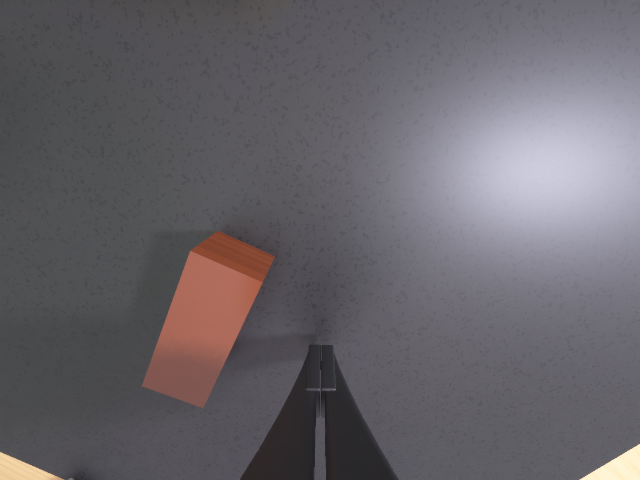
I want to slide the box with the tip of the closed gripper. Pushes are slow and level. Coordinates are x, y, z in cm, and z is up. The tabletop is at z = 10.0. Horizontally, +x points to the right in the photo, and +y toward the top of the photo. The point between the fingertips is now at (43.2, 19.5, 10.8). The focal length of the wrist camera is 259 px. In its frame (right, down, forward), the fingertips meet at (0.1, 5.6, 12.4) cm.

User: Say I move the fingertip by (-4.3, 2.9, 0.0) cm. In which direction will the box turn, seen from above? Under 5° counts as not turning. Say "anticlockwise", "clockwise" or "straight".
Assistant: anticlockwise

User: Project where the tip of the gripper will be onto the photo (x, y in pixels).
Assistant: (224, 303)

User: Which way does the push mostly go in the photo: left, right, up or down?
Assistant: left

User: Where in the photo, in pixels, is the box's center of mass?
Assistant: (210, 319)
